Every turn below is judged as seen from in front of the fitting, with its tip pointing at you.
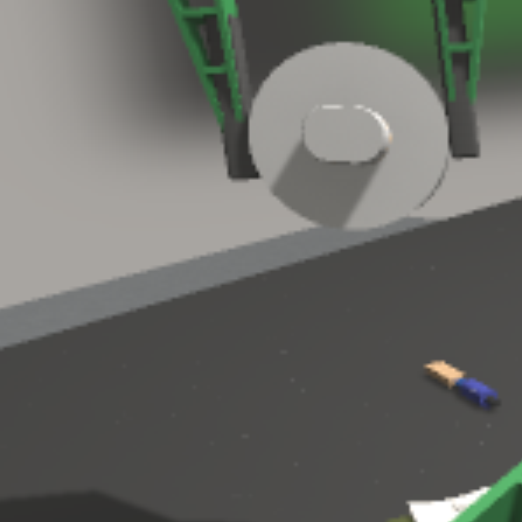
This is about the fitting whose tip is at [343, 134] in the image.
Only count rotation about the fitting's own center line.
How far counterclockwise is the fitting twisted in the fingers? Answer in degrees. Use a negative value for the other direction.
-8
